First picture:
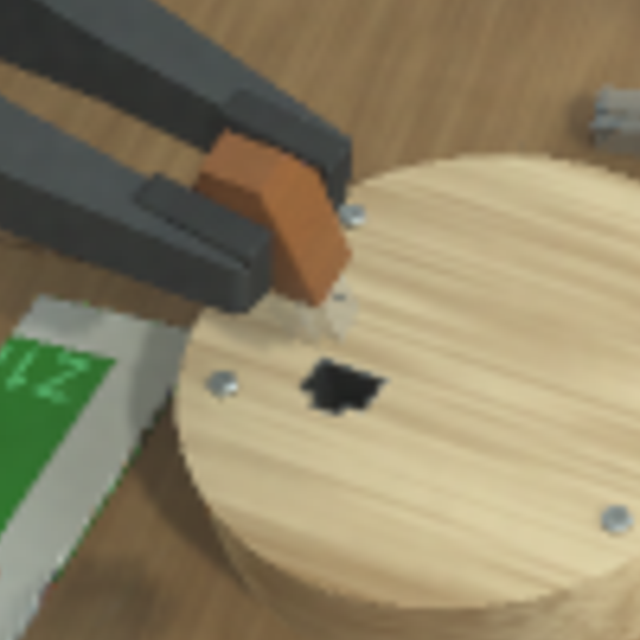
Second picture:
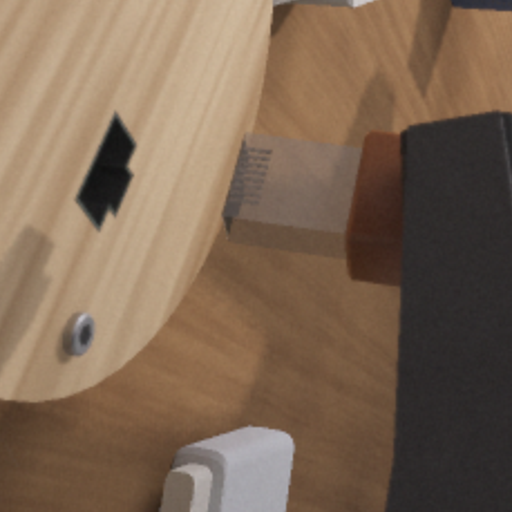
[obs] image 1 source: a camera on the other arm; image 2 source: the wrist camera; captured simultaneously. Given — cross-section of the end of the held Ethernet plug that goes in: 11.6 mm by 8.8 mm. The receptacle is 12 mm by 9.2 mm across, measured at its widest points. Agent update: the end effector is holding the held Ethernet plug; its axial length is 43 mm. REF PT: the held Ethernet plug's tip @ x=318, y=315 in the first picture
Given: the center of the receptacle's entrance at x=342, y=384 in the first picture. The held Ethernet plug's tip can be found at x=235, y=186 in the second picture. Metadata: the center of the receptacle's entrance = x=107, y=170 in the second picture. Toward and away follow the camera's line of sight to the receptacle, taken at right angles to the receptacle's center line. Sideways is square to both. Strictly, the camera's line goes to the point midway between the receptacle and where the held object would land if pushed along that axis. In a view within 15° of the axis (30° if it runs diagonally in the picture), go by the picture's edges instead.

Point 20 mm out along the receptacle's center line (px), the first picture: x=315, y=306
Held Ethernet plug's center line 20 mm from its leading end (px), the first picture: x=285, y=248
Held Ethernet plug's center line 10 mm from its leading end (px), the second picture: x=316, y=198
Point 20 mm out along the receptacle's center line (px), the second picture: x=253, y=188
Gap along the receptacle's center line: 17.7 mm
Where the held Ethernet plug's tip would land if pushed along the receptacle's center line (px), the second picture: x=107, y=171
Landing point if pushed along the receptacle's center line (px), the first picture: x=342, y=384
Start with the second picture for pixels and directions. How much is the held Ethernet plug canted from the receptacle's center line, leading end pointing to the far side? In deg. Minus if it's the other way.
-11
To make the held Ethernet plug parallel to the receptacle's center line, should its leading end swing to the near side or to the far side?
Far side
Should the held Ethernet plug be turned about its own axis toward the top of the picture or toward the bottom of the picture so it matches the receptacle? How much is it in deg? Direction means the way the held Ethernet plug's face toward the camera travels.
0 degrees
